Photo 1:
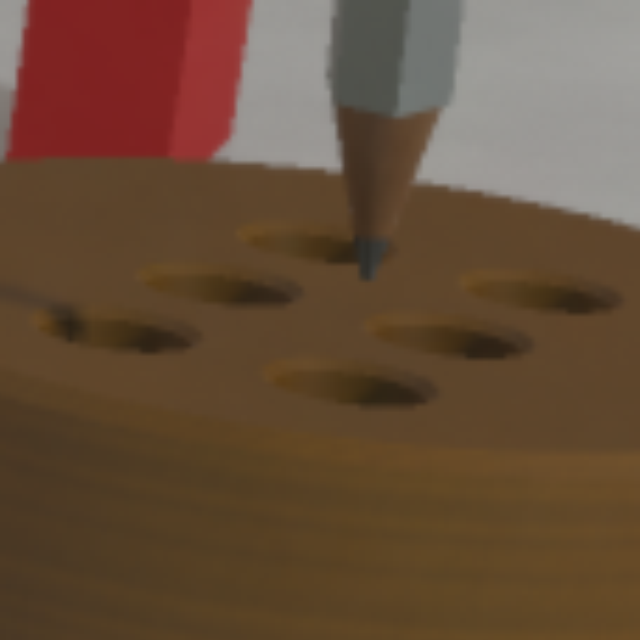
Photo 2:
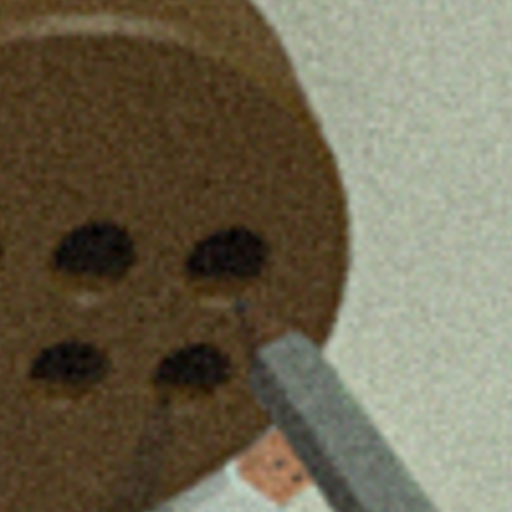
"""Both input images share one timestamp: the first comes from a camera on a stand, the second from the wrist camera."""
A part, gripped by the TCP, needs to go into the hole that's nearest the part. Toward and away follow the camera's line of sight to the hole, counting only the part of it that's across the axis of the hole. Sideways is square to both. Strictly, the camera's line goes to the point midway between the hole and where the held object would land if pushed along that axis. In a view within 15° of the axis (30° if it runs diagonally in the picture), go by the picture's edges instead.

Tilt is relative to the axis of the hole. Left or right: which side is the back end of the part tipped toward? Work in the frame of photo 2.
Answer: Right
